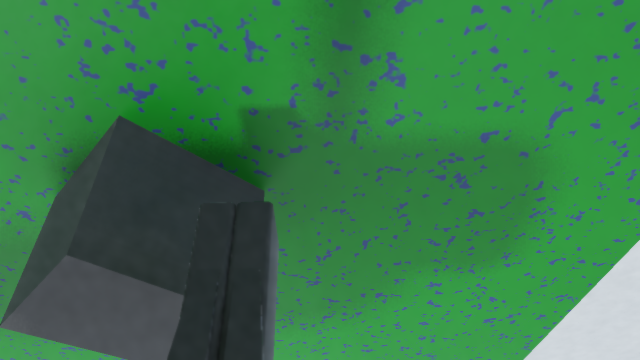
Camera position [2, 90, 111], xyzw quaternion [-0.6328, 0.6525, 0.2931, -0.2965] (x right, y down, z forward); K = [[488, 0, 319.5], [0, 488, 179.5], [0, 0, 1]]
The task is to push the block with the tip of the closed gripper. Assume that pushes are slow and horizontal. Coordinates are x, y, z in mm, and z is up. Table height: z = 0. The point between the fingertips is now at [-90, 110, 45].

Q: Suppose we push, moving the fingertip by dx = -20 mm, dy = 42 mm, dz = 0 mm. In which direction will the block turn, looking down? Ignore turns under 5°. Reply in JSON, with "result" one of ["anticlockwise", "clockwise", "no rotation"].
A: {"result": "anticlockwise"}

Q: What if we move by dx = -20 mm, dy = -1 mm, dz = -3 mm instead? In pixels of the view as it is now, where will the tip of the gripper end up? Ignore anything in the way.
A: [256, 258]

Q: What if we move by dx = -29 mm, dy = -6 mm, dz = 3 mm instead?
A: [278, 294]
